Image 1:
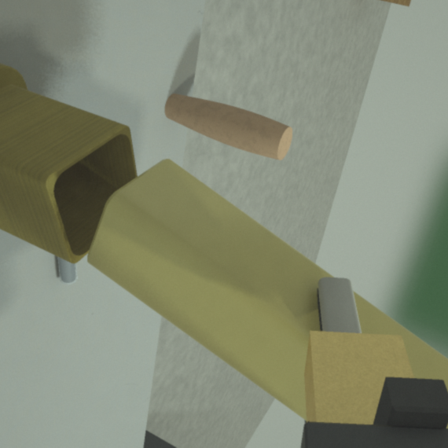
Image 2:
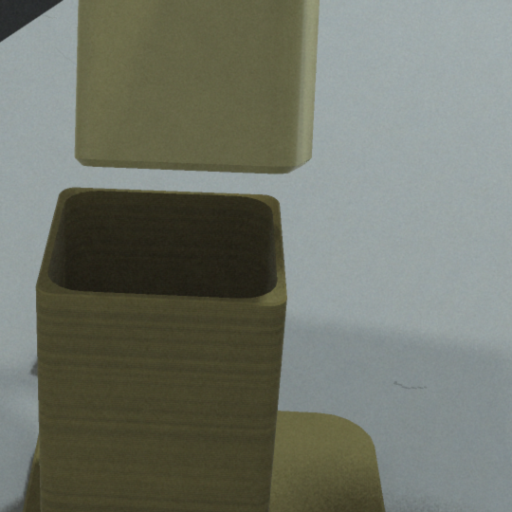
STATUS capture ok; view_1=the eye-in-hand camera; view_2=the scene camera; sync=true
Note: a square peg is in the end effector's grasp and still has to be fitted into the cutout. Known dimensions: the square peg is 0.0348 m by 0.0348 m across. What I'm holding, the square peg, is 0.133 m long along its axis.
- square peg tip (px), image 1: (127, 207)
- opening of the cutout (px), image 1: (101, 195)
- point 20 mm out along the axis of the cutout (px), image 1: (145, 213)
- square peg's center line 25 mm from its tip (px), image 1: (185, 249)
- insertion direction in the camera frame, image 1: [-0.90, -0.34, 0.28]
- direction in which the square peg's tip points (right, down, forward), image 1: [-0.81, -0.58, 0.01]
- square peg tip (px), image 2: (197, 164)
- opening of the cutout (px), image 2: (164, 240)
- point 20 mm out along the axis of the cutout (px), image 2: (168, 133)
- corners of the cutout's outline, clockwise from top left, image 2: (67, 189), (271, 197), (278, 300), (43, 289)
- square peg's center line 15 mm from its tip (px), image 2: (200, 72)
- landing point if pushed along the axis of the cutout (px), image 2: (193, 254)
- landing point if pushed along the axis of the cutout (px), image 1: (89, 192)
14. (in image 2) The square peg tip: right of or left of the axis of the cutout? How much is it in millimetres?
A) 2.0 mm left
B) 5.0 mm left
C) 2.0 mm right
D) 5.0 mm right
D
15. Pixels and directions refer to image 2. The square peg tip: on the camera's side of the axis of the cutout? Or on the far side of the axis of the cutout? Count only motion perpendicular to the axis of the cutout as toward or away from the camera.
camera's side
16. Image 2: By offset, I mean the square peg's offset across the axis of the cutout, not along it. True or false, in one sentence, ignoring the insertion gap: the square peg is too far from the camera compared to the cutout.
False, it is not too far from the camera.
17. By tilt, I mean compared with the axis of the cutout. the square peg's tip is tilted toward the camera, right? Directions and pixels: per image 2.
yes
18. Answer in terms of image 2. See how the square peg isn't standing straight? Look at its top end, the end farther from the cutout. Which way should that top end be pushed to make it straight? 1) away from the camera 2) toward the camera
2
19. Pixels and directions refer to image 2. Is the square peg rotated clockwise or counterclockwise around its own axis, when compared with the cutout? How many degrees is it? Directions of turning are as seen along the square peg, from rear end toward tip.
10° clockwise
